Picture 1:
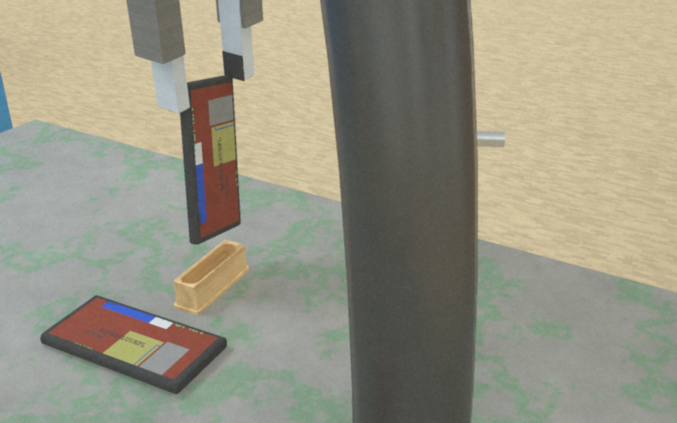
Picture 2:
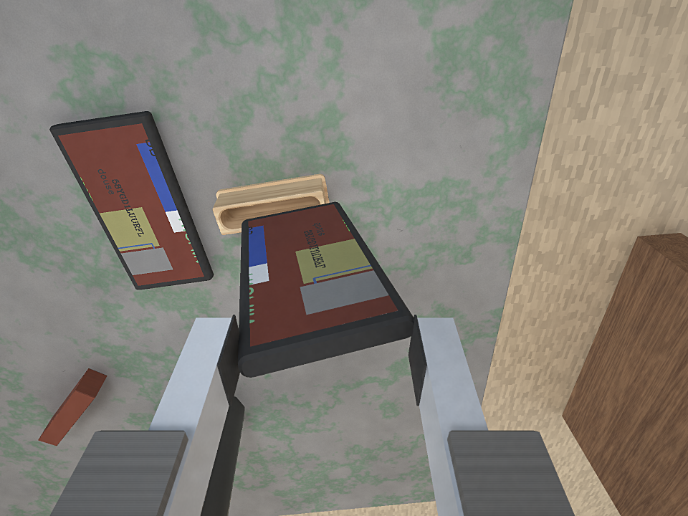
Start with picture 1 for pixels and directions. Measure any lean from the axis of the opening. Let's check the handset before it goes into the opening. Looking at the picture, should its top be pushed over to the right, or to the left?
Left

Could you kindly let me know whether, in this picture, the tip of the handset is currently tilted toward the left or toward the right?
The tip is tilted toward the left.

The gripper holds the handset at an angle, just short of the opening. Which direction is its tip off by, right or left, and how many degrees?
Left, 2 degrees

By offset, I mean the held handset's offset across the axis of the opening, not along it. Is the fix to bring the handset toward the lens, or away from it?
Toward the lens, 15.0 mm.

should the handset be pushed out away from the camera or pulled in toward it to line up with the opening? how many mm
pulled in toward the camera, 15.0 mm

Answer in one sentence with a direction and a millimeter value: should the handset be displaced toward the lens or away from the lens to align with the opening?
It should be displaced 15.0 mm toward the lens.

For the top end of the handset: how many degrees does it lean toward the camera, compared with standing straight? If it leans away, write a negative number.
-11°

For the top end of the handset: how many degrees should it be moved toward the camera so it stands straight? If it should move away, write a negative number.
+11°

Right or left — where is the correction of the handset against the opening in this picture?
Left

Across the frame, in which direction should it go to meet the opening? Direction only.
left
